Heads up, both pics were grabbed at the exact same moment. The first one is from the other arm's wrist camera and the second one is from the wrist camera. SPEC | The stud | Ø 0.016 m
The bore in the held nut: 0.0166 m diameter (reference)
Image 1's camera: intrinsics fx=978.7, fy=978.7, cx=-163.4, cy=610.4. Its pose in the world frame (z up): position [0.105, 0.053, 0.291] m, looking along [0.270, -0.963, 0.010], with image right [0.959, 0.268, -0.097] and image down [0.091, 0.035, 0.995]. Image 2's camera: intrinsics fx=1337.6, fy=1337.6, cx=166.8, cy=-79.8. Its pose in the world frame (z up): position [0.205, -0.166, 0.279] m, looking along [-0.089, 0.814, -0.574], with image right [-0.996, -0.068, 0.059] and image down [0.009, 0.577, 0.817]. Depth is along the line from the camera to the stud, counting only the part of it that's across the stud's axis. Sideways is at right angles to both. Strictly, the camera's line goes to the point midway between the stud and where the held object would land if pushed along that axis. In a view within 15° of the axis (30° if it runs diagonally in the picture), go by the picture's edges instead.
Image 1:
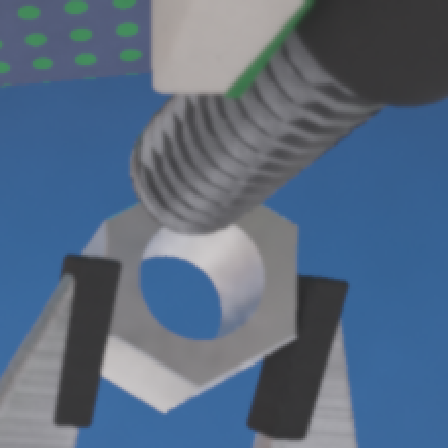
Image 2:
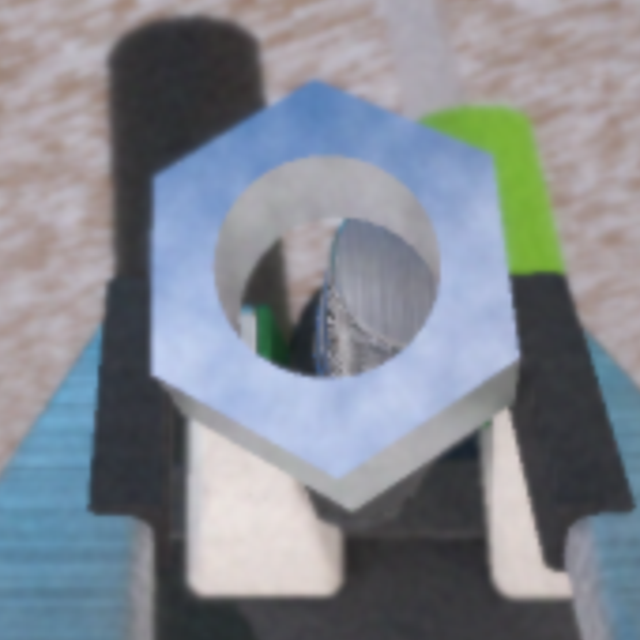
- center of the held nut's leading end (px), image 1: (201, 277)
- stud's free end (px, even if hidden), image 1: (189, 174)
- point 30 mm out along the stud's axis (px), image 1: (86, 268)
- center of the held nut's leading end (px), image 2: (340, 315)
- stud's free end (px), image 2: (415, 264)
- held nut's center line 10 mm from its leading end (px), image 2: (329, 277)
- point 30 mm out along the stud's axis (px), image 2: (460, 136)
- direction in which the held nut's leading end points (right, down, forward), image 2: [0.19, 0.53, 0.83]
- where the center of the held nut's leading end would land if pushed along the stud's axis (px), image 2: (332, 350)
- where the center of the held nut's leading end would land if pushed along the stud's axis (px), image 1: (250, 243)
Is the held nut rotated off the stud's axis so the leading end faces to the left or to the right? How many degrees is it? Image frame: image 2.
right, 8°
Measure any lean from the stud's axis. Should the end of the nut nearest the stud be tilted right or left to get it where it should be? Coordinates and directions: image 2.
left
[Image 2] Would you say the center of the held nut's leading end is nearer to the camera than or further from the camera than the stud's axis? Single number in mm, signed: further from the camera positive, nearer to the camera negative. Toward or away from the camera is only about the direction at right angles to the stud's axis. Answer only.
-10.0
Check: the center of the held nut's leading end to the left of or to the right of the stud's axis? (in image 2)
left
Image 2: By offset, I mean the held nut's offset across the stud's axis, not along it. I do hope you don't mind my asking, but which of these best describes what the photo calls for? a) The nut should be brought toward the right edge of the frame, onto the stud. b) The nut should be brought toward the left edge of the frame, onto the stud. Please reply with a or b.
a
